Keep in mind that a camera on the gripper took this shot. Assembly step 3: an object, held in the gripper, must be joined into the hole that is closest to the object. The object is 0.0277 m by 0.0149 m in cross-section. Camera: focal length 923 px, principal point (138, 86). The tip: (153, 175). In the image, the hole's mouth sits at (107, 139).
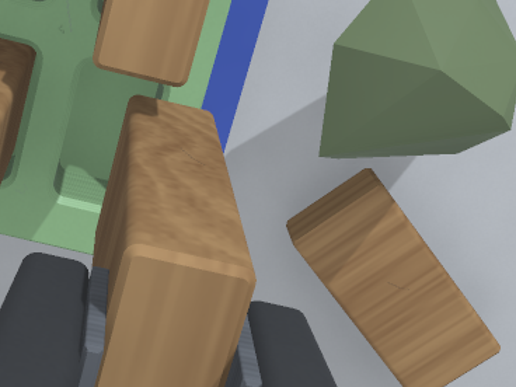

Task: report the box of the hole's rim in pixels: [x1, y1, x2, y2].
[50, 59, 167, 214]
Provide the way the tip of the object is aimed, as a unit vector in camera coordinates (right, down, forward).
[0.00, -0.27, 0.96]
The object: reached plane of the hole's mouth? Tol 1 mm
no
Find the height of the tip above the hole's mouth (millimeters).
28 mm
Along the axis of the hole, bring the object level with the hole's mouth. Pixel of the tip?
(151, 124)
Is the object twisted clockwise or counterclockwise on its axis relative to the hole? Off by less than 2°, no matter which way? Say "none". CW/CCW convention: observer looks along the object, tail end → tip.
none
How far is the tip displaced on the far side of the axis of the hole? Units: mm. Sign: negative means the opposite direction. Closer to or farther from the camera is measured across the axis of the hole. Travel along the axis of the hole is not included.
-3
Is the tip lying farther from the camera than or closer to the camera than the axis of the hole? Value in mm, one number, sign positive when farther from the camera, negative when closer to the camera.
-3
